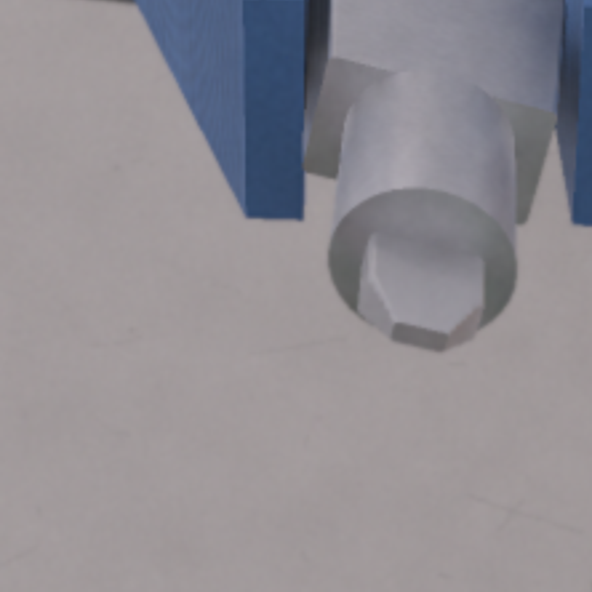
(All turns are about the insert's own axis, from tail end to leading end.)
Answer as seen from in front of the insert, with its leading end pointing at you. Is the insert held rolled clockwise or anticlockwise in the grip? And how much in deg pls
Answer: 12.6 deg clockwise

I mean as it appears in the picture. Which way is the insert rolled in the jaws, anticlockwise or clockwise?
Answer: clockwise
